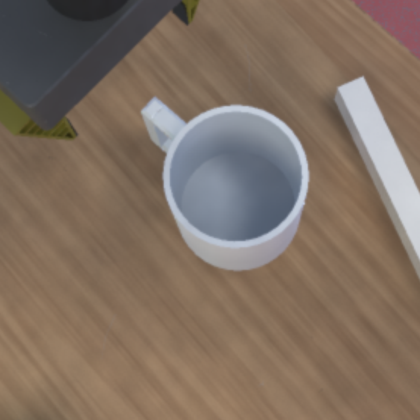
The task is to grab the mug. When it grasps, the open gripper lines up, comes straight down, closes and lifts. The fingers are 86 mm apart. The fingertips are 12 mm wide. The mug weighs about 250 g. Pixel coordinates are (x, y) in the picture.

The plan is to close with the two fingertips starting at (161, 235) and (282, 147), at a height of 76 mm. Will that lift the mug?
No
